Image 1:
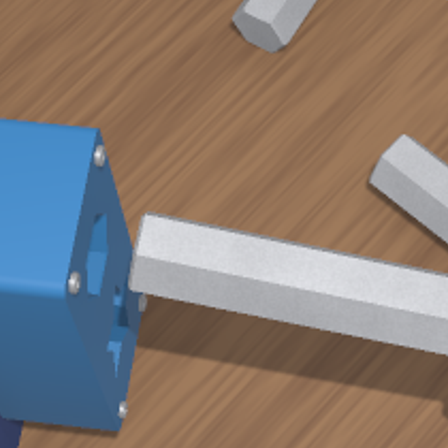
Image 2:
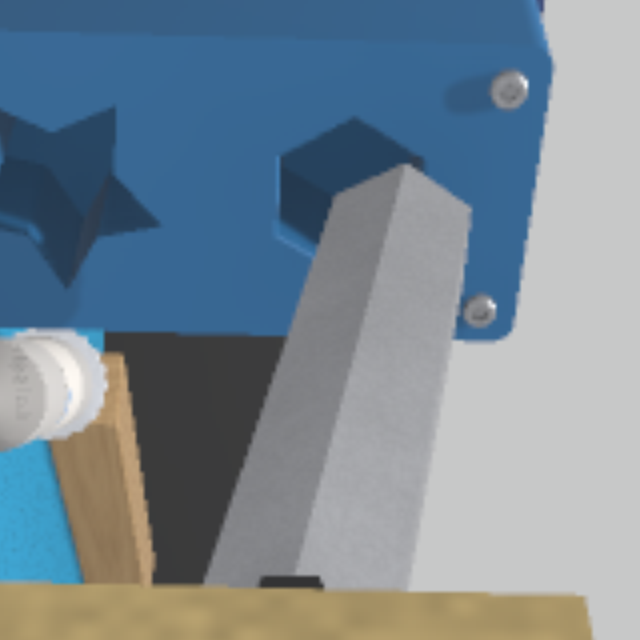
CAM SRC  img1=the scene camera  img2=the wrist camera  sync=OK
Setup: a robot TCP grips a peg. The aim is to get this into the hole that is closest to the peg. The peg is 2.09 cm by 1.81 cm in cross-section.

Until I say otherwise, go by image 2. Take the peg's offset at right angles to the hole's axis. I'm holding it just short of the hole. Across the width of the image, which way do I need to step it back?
To the left.

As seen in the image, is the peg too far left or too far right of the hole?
Too far right

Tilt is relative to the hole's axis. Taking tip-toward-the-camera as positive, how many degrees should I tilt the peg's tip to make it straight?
3 degrees

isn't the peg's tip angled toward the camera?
no

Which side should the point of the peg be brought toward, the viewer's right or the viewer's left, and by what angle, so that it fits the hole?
The viewer's left, 9°

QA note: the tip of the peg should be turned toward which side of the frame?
Left

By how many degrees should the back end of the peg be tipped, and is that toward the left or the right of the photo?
9°, toward the right.
